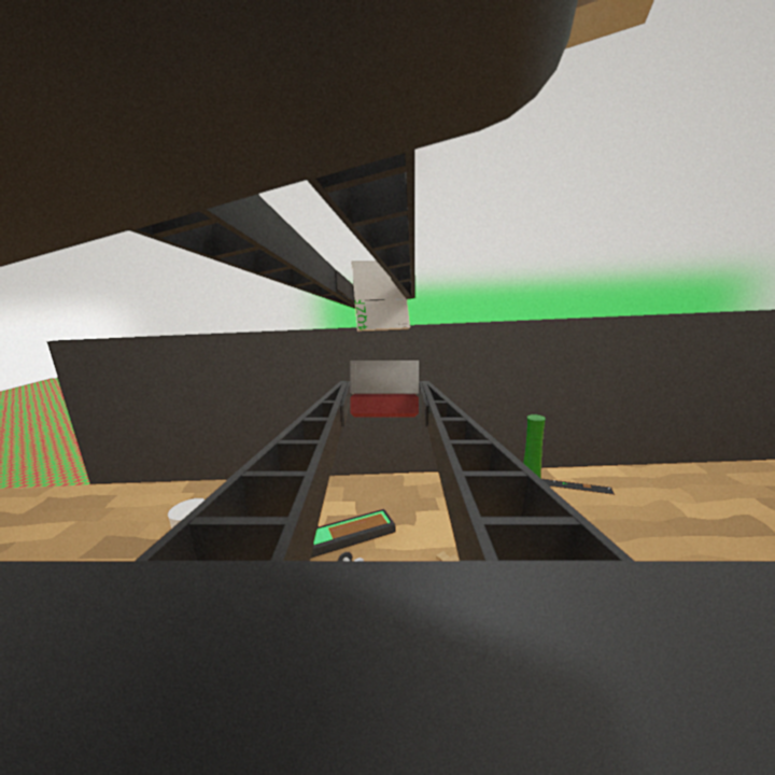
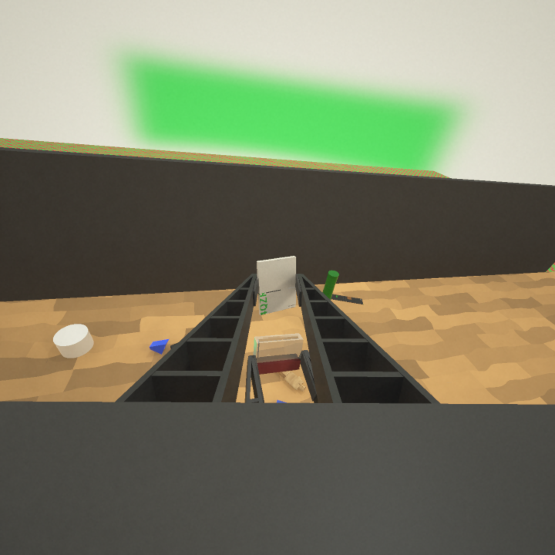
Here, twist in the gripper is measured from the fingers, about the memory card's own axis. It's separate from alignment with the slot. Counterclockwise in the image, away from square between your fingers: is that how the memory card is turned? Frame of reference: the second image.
Yes
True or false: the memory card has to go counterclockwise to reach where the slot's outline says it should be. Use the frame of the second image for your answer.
False.
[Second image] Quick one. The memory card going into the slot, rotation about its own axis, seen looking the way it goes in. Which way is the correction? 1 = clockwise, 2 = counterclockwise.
1
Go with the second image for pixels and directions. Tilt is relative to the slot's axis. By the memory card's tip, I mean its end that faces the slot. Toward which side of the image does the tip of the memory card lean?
Right
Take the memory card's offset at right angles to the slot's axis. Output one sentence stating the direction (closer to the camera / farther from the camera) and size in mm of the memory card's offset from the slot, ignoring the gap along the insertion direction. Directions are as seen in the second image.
The memory card is 6 mm farther from the camera.
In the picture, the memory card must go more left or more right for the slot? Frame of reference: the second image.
More right
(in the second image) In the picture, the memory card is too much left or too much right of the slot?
Too much left
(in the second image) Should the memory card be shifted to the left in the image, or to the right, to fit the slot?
It should be shifted to the right.
